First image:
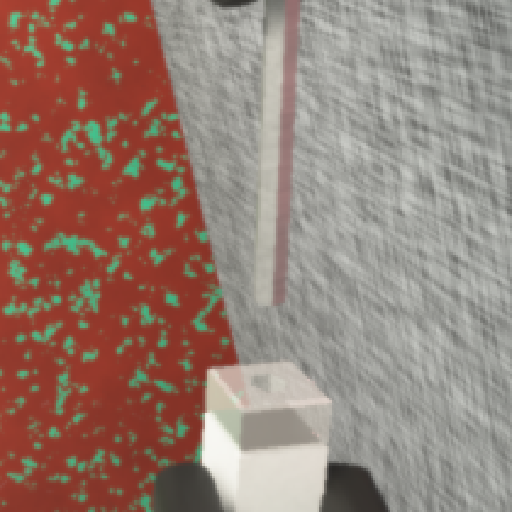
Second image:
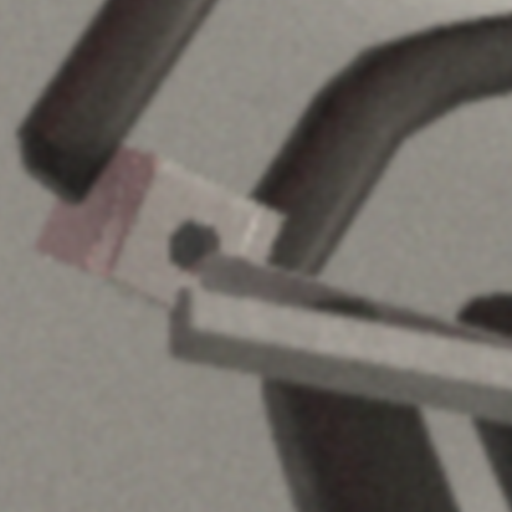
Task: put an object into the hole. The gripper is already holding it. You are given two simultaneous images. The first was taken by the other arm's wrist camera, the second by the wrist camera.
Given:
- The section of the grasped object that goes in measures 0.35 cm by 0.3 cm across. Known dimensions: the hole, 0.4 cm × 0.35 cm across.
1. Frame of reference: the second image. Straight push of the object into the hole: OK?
Not yet. Twist the object 15° clockwise, as seen from its tail end. Shift the object 1.3 mm toward the top of the picture. Then push it straight in.
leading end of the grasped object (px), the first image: [269, 300]
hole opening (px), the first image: [268, 382]
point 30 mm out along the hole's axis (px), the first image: [289, 106]
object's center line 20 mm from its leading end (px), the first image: [277, 115]
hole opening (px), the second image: [194, 247]
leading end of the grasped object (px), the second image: [221, 277]
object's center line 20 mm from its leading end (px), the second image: [328, 313]
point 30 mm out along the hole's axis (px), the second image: [334, 291]
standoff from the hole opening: 8.8 mm
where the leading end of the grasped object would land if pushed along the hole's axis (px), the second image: [186, 264]
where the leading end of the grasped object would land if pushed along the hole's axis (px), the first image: [263, 376]

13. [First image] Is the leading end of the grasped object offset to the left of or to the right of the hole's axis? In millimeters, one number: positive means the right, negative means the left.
-0.5
